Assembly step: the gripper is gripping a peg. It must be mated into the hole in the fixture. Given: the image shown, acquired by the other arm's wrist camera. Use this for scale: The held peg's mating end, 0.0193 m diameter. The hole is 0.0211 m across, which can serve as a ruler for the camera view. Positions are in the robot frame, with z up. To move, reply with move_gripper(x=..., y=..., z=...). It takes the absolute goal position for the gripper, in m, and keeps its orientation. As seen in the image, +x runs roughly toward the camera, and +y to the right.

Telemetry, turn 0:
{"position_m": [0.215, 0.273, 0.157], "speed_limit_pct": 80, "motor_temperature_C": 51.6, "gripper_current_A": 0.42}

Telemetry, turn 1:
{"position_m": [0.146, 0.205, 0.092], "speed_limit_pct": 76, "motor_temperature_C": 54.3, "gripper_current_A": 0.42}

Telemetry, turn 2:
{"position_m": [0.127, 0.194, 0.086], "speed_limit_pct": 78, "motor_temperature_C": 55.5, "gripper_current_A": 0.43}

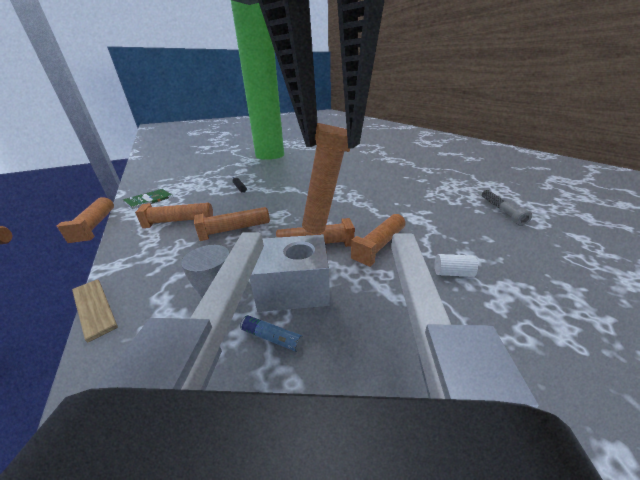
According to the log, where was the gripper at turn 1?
[0.146, 0.205, 0.092]

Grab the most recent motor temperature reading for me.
55.5 C
